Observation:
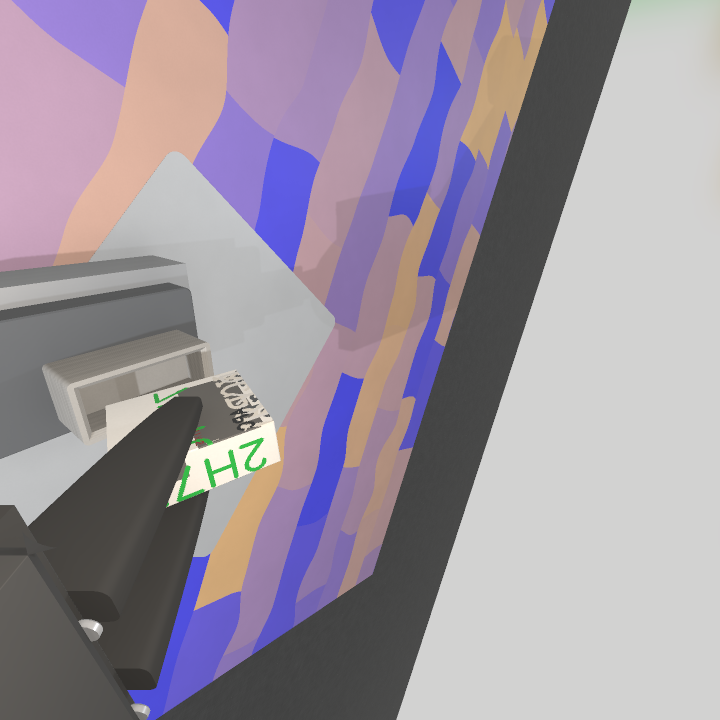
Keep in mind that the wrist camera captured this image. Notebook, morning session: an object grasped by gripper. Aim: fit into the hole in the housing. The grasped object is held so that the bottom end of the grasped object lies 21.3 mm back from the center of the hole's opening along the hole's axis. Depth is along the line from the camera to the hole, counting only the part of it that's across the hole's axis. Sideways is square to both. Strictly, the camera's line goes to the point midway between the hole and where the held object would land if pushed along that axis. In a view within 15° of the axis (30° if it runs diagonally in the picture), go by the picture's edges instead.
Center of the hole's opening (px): (153, 389)
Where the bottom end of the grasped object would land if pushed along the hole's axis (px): (155, 388)
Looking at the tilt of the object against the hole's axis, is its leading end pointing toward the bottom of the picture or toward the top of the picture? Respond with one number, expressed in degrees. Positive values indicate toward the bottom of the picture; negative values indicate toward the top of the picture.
-16
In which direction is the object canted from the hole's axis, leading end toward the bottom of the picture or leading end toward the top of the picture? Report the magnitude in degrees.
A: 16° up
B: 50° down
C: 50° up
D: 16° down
A
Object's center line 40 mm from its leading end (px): (199, 454)
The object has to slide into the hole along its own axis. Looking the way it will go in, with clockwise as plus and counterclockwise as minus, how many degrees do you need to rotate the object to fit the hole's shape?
+5°
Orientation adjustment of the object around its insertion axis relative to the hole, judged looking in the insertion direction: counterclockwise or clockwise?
clockwise
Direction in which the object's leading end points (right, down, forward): [-0.53, -0.36, 0.77]
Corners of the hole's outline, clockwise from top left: (80, 390), (202, 351), (208, 388), (93, 434)
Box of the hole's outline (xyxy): [80, 351, 208, 434]
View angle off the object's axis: 28°
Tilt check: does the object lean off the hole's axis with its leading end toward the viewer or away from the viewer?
Away
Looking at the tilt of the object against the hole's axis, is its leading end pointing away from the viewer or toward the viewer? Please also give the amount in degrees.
Away, 13°
